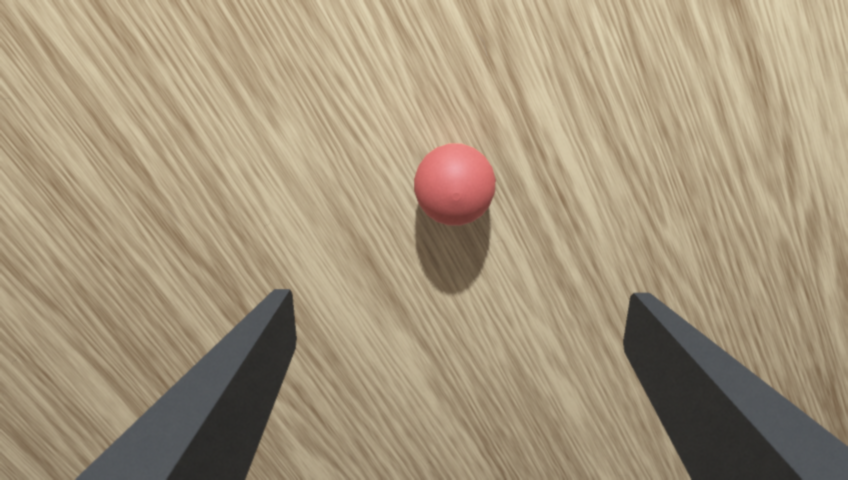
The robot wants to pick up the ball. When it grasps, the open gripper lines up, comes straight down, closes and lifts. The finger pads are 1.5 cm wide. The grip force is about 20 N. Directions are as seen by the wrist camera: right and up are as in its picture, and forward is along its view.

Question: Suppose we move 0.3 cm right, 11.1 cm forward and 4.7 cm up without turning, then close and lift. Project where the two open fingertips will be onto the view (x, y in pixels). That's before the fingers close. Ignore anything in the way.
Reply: [362, 175] and [540, 176]

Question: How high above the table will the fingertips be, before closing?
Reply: 2.4 cm

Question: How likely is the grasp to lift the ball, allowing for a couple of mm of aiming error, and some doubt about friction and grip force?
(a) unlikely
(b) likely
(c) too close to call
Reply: c

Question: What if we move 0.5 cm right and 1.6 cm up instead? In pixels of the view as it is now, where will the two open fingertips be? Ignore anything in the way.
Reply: [316, 247] and [648, 250]

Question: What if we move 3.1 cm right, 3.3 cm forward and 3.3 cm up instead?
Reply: [424, 189] and [688, 191]

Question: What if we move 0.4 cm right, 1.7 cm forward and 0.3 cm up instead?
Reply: [325, 297] and [618, 300]

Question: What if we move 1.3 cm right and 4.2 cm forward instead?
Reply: [367, 297] and [617, 299]

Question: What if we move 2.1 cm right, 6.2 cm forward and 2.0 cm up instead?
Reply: [397, 236] and [621, 238]

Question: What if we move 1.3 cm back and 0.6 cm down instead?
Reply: [279, 353] and [650, 357]

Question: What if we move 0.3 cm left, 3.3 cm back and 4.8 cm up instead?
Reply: [233, 71] and [678, 73]
